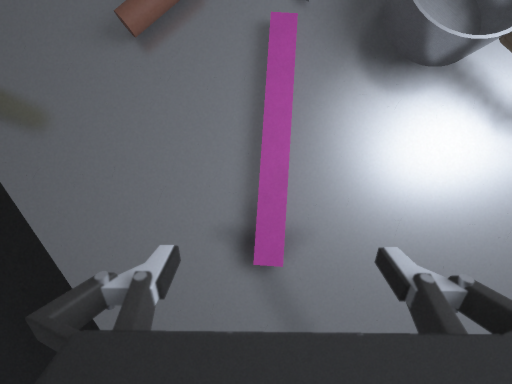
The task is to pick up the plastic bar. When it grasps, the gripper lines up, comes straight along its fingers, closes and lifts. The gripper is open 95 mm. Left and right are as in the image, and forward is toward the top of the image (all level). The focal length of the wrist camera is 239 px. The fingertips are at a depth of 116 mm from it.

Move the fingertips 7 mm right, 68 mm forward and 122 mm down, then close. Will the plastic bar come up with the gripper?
No.

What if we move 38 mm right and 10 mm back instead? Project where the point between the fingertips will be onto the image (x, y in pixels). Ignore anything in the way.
(357, 274)

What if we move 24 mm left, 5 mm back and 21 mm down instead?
(233, 256)

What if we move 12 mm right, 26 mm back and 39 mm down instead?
(292, 285)

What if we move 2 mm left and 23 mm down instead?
(270, 246)
